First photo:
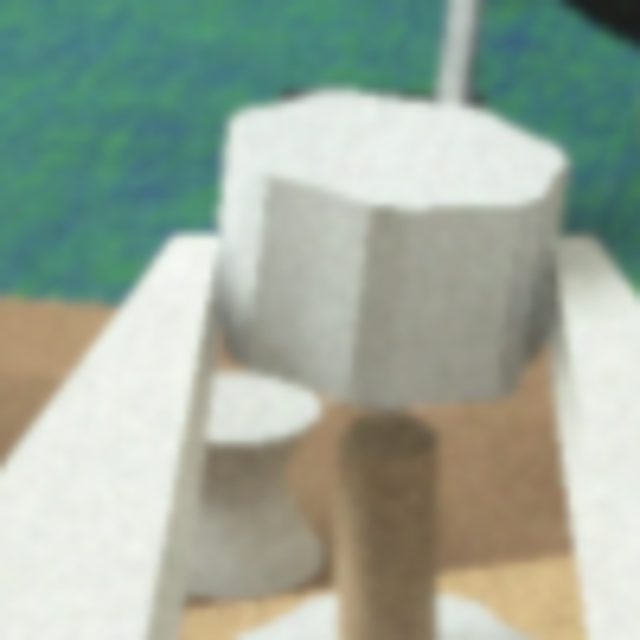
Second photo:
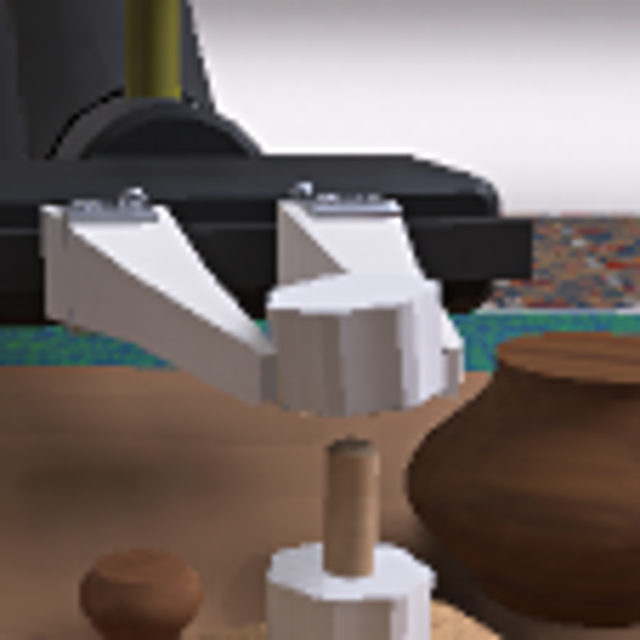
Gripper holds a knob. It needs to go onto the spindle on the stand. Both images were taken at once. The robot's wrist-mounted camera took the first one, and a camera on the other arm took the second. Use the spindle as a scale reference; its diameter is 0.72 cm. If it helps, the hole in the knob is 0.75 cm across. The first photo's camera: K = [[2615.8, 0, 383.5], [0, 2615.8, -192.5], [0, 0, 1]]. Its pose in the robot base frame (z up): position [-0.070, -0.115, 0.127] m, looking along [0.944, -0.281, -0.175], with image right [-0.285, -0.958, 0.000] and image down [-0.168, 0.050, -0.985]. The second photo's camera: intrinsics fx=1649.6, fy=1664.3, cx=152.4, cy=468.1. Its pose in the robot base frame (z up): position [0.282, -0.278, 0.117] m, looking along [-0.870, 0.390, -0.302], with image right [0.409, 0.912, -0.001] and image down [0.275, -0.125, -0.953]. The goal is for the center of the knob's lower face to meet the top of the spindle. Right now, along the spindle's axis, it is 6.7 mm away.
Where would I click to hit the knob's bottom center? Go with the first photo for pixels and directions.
[375, 341]

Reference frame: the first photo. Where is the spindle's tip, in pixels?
[388, 426]

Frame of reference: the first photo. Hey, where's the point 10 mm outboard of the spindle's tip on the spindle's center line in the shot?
[388, 290]

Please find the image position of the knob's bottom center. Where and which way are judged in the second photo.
[358, 393]

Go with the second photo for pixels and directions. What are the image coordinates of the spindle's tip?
[352, 444]

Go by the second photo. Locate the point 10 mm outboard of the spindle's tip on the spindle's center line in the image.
[355, 372]

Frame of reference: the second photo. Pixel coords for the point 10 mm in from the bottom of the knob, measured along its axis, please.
[352, 321]

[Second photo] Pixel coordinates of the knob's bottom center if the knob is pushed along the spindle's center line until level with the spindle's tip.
[356, 441]

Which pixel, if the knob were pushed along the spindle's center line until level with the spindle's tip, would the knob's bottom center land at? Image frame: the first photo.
[375, 432]

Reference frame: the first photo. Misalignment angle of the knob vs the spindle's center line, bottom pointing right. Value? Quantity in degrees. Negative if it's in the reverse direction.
-6.3

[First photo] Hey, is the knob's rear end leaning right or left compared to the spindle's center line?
right
